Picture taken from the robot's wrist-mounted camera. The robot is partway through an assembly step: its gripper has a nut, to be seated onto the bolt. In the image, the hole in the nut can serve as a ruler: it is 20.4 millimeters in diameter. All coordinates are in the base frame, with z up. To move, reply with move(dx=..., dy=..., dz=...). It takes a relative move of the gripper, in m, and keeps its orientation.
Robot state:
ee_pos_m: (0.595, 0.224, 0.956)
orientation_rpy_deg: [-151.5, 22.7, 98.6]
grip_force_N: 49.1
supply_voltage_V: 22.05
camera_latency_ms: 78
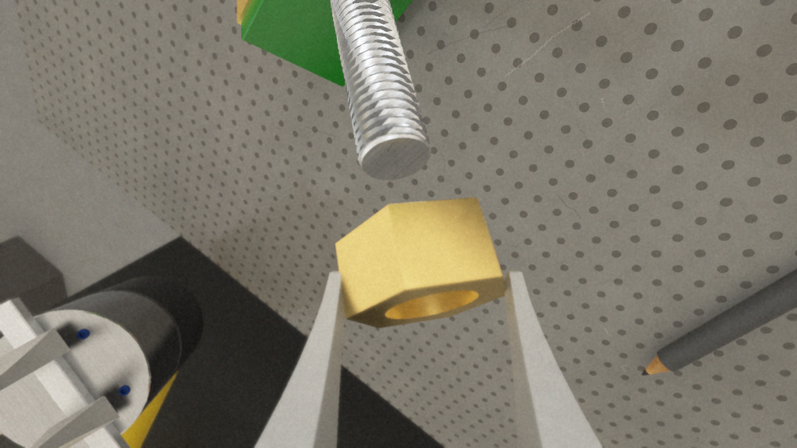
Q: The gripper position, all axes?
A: (0.595, 0.224, 0.956)

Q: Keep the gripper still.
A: move(dx=0.000, dy=0.000, dz=0.000)
